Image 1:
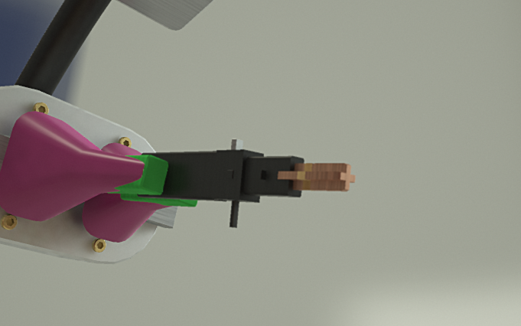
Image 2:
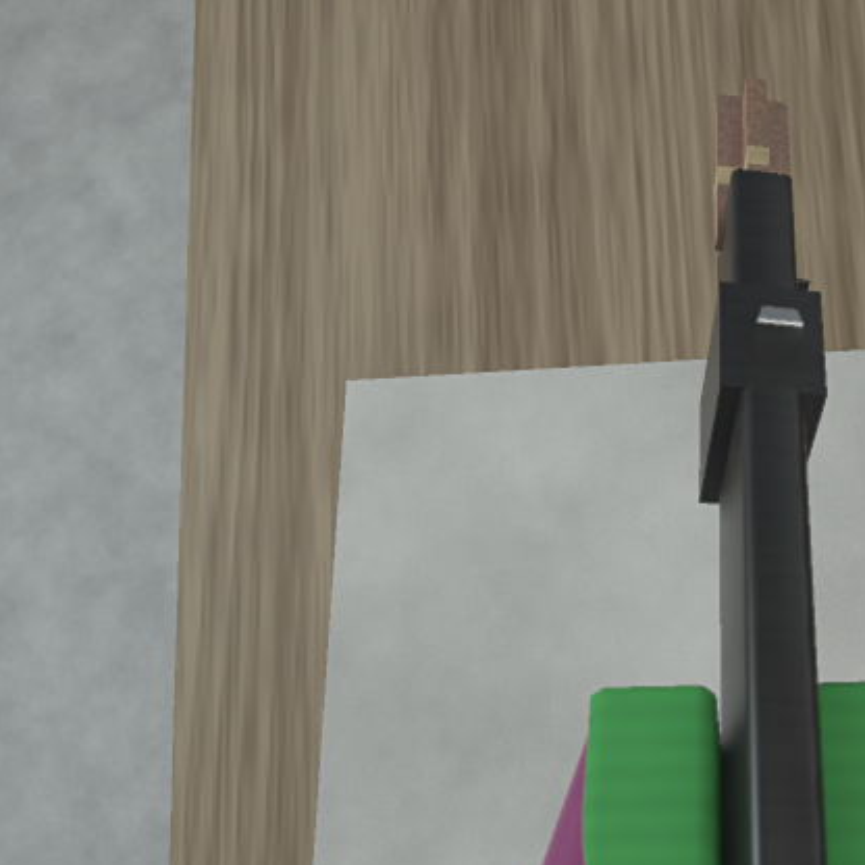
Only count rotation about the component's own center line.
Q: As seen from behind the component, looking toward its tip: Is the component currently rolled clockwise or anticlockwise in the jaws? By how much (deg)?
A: clockwise, 10 degrees

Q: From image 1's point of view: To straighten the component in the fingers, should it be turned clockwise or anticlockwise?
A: clockwise

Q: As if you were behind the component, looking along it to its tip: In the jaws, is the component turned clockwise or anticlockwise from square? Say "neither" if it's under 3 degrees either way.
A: clockwise
